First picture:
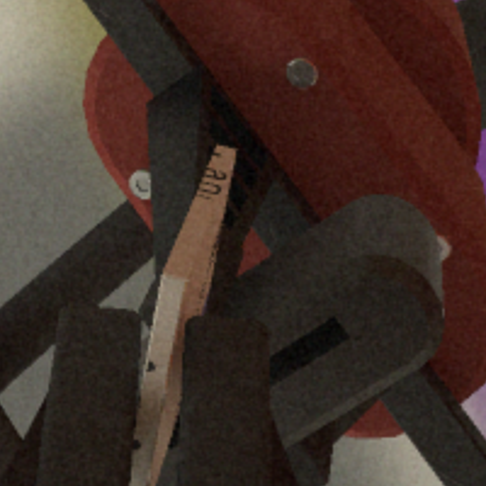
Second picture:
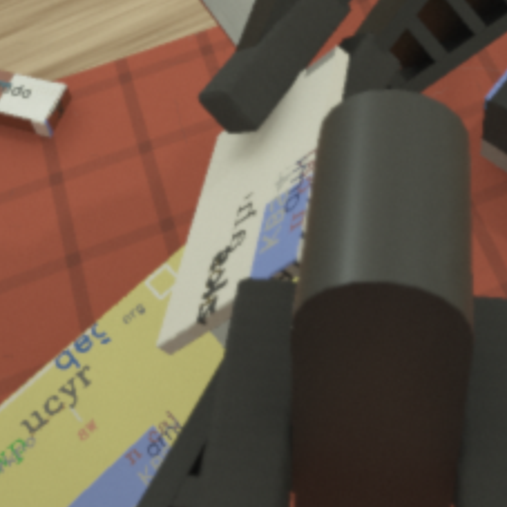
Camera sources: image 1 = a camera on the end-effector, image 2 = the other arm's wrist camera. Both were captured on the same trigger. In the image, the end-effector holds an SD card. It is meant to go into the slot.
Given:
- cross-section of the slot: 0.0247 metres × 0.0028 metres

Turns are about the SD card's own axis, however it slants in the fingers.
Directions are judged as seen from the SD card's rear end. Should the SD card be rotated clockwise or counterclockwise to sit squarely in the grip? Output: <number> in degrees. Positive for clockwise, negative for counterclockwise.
-7
